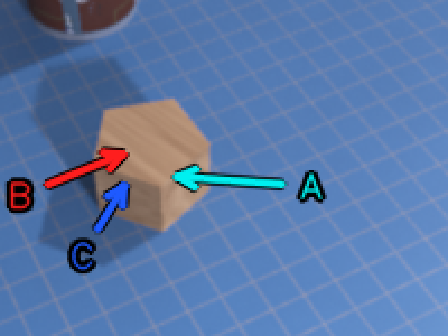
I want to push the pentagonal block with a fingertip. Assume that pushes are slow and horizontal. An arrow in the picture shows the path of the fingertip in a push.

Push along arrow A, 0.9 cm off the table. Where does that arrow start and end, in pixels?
From (281, 184) to (177, 176)

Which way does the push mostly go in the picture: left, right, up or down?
left

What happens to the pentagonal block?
It slides along with almost no turn.
